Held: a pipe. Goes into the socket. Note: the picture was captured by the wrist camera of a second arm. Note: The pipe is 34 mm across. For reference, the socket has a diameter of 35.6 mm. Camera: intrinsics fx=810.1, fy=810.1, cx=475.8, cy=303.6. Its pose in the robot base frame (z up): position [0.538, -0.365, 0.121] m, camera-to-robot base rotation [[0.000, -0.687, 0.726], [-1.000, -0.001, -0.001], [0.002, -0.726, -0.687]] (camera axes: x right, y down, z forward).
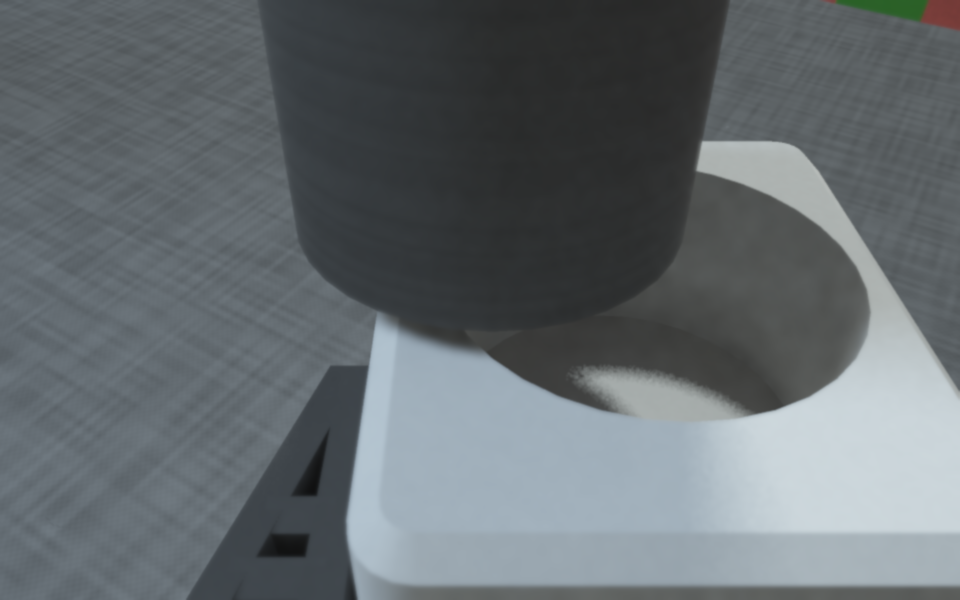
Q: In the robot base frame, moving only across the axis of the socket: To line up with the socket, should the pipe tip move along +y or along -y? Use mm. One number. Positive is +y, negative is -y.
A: -13.6

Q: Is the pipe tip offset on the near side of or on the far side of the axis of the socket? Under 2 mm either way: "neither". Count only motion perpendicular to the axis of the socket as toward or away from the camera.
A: far side

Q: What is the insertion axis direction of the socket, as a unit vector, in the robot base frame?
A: [-0.07, 0.00, -1.00]

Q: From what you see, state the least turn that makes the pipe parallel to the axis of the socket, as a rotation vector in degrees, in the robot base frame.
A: [0, 0, 0]

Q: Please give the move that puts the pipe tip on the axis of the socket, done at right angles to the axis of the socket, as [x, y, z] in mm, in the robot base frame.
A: [-5.5, -13.6, 0.4]

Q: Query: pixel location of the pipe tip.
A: [489, 204]

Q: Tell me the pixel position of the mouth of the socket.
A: [648, 266]

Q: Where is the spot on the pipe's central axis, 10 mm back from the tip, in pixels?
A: [490, 99]

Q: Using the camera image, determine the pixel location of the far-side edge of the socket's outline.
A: [644, 163]

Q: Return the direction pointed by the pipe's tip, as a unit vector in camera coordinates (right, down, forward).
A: [0.00, 0.77, 0.64]

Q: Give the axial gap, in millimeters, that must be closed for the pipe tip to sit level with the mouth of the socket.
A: 2.7 mm

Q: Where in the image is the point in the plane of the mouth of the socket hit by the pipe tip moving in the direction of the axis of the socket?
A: [489, 230]
